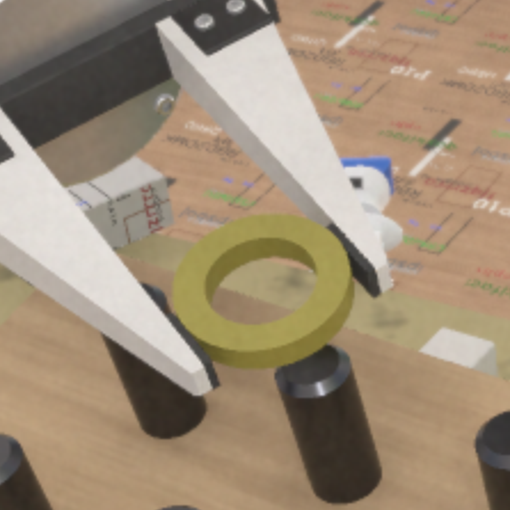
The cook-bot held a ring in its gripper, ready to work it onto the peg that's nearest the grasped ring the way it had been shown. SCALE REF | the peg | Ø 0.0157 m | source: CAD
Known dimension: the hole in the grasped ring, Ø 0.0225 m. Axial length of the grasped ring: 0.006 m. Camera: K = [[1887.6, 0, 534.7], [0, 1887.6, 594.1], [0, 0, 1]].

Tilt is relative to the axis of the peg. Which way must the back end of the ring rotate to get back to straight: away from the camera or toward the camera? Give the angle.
Away from the camera, 7.5°
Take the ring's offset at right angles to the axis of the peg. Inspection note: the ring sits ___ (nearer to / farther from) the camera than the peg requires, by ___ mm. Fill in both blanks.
Farther from, 9.9 mm
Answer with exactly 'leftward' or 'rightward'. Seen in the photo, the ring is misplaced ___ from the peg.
leftward
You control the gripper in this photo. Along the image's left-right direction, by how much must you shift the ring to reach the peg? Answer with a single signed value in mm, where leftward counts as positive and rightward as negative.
-4.5 mm
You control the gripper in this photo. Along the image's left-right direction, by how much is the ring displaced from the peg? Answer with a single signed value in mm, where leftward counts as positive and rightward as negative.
+4.5 mm
